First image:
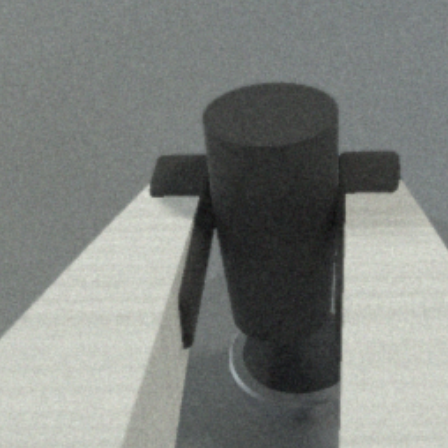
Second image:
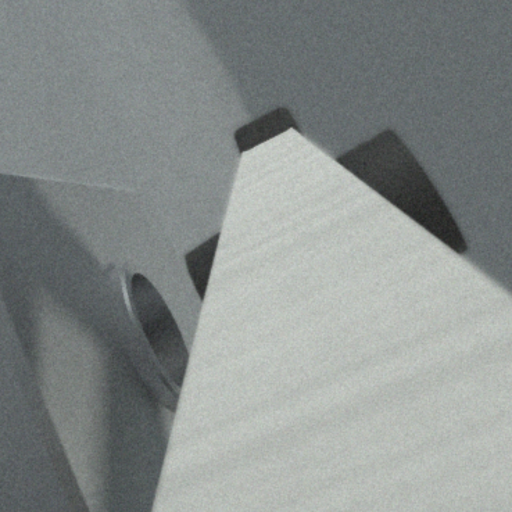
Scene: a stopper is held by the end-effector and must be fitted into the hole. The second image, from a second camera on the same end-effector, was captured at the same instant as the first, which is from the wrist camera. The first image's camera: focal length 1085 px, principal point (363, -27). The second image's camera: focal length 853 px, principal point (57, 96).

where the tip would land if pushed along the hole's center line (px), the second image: (154, 326)
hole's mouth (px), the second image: (162, 330)
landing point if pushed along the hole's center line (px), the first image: (284, 357)
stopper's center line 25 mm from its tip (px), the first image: (272, 144)
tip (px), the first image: (282, 310)
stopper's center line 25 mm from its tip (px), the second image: (392, 205)
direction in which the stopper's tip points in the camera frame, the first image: [0.02, 0.94, 0.35]
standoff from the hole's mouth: 8 mm

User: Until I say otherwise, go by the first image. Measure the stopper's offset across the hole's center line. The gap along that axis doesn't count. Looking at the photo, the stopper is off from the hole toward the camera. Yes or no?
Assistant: Yes

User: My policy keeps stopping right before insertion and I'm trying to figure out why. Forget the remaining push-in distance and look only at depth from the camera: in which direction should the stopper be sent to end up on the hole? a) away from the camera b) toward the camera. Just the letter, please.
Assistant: a
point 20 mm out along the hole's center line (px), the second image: (301, 265)
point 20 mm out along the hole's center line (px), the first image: (295, 229)
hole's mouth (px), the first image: (301, 348)

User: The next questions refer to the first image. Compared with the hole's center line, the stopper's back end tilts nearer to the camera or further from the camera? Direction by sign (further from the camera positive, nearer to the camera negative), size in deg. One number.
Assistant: 3.6

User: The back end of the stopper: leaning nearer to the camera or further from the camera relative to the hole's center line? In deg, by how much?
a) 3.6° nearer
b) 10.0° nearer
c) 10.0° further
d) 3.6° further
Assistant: d
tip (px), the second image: (211, 300)
